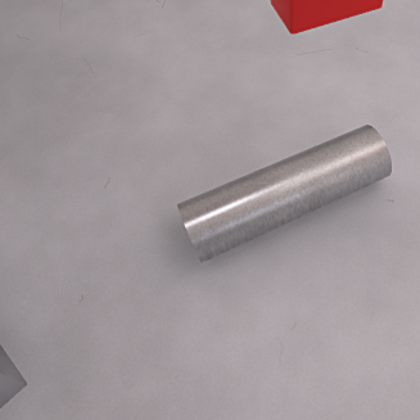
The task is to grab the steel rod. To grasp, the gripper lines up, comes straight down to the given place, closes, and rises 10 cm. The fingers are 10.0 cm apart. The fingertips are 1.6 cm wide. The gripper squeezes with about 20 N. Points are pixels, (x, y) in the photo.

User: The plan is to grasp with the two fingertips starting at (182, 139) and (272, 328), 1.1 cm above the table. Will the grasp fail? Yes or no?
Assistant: No
